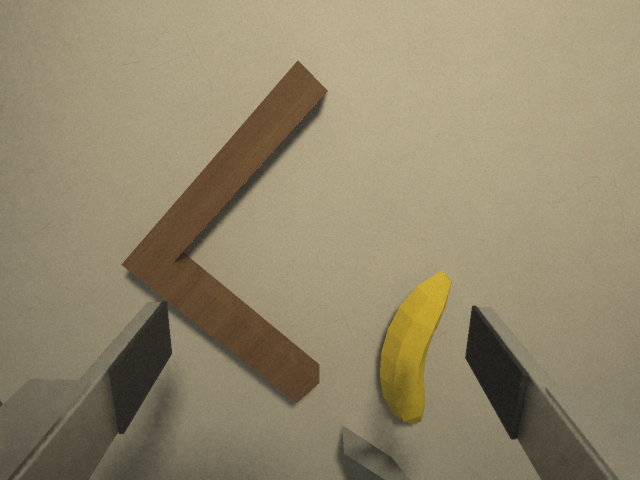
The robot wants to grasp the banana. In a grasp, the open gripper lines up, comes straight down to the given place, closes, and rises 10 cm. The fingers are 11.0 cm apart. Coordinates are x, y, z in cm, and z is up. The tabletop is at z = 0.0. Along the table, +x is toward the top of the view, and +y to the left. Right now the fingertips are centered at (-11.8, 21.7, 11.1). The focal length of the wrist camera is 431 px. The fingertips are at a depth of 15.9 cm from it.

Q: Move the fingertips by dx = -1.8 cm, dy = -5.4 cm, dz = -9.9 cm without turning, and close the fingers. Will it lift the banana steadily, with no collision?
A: No

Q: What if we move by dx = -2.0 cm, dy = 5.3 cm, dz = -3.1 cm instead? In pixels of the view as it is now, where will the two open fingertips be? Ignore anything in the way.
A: (79, 332) and (322, 336)

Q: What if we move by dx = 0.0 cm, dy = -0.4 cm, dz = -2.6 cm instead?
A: (200, 297) and (457, 301)

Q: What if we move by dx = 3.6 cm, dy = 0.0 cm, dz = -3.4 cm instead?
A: (188, 209) and (450, 213)

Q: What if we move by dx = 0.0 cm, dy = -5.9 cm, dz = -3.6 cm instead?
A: (328, 288) and (574, 291)
